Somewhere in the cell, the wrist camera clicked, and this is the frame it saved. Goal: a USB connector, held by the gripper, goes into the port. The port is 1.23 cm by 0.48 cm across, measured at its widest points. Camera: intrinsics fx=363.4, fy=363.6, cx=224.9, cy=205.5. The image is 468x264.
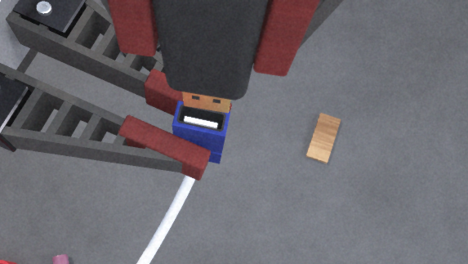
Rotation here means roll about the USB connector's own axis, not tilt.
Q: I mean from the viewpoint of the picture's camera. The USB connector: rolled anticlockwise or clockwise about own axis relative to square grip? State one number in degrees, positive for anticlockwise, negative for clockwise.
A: -3

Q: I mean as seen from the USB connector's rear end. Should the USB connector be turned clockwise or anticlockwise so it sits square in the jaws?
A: Anticlockwise
